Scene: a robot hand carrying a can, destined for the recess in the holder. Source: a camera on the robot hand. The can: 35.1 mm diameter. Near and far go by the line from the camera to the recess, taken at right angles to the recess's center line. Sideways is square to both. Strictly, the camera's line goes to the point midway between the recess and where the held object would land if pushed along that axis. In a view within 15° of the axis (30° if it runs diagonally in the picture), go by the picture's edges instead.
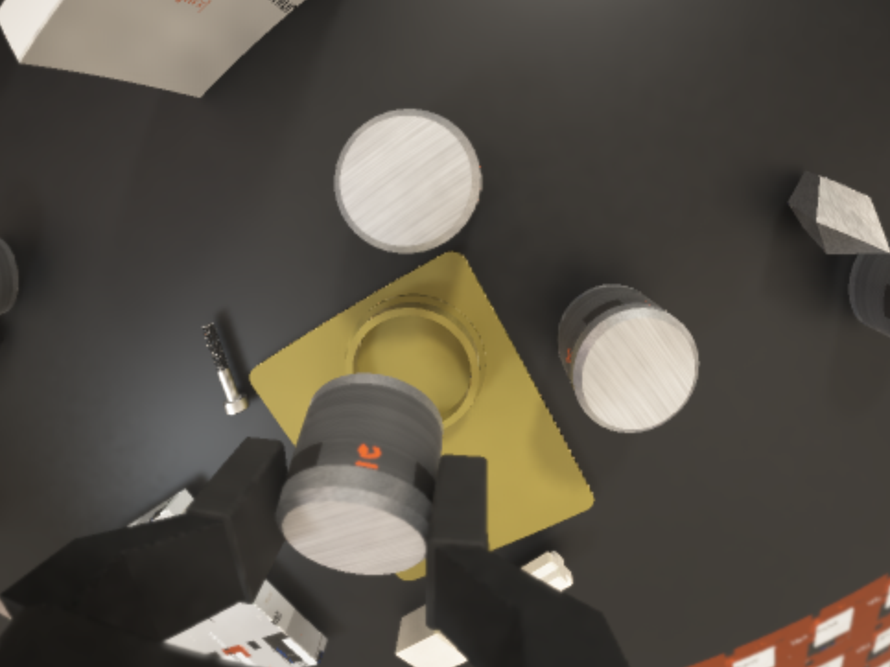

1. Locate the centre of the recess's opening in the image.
[411, 374]
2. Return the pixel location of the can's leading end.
[376, 419]
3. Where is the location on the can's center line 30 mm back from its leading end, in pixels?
[357, 517]
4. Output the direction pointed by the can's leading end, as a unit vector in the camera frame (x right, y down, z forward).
[0.00, -0.67, 0.74]
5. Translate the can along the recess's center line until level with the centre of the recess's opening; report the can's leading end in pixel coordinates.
[393, 382]
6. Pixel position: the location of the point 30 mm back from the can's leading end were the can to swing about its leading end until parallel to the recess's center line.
[347, 482]
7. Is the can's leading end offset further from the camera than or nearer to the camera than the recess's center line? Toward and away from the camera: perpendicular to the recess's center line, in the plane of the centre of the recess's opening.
Further
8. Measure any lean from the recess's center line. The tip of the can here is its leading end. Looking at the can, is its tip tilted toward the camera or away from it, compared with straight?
toward
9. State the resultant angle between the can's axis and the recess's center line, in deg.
21°
